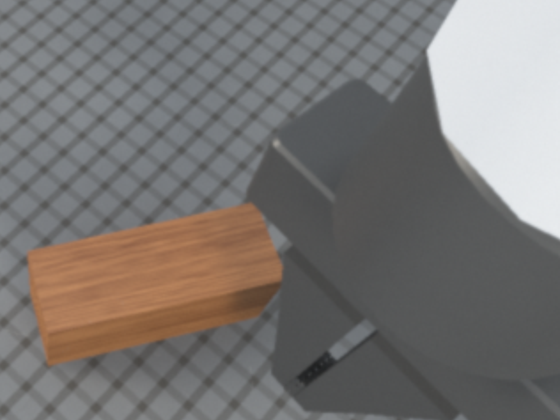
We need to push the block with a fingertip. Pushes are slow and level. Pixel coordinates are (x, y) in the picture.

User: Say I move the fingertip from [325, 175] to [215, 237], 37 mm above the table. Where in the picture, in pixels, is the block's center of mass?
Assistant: [149, 286]

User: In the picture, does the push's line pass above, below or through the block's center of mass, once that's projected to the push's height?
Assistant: Through it

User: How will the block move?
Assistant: It slides along with almost no turn.
